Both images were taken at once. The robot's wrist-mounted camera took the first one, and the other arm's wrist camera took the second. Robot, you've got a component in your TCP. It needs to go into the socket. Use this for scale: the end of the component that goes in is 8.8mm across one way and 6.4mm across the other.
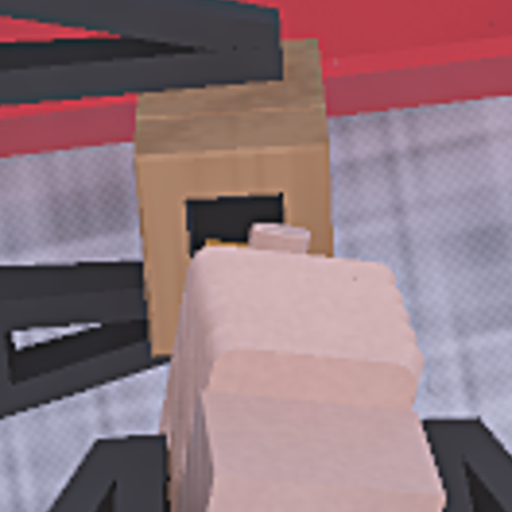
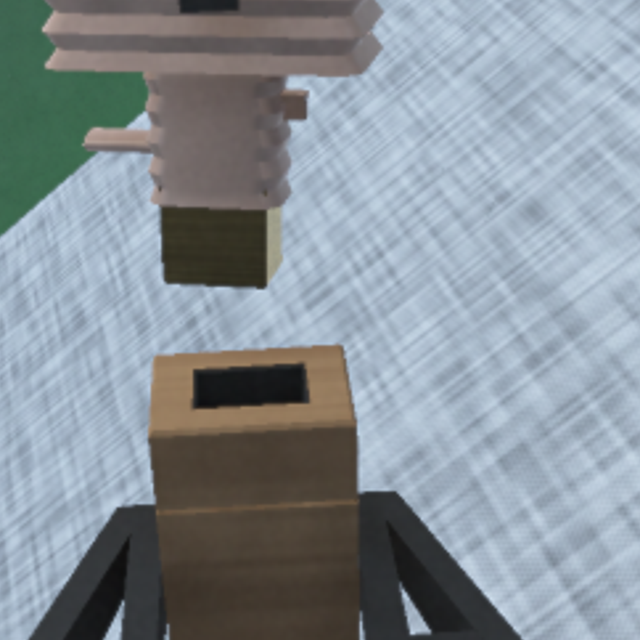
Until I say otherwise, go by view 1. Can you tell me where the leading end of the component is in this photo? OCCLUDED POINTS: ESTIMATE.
[236, 294]

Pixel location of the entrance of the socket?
[237, 255]

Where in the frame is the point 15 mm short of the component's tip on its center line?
[259, 396]

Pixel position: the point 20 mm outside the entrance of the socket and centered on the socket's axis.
[240, 375]

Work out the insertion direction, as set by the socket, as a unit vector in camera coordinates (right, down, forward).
[0.00, -0.57, 0.82]

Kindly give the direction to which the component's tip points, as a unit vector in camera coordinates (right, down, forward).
[-0.09, -0.59, 0.80]

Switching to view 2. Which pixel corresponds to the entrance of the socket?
[250, 385]

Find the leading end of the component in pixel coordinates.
[223, 275]

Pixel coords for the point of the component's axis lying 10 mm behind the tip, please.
[220, 153]

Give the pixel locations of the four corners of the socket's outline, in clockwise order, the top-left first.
[196, 370], [301, 364], [306, 401], [196, 407]

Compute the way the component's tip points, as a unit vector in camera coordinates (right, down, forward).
[0.02, 0.87, 0.50]

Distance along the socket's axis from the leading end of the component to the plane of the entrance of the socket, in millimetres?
10 mm

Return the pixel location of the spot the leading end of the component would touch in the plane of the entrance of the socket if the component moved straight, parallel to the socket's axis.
[230, 387]

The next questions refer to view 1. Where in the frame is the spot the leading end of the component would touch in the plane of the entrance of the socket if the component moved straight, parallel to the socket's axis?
[235, 235]

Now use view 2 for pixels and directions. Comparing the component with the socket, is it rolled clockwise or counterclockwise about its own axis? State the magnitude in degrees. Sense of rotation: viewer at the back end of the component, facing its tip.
13.5° clockwise

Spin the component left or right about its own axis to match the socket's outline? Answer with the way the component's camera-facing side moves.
right

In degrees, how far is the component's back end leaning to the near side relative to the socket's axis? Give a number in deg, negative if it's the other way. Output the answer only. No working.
-5.5

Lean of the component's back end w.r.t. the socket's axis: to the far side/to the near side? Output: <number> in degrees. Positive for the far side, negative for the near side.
5.5

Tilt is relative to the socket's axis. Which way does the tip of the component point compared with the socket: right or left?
Left

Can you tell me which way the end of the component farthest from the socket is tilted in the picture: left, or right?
Right

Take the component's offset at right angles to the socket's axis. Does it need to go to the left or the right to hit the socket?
right

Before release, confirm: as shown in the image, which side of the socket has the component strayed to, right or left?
Left

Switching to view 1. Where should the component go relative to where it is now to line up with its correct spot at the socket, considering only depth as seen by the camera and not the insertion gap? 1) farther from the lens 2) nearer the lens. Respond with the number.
1

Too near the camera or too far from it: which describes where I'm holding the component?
Too near the camera.
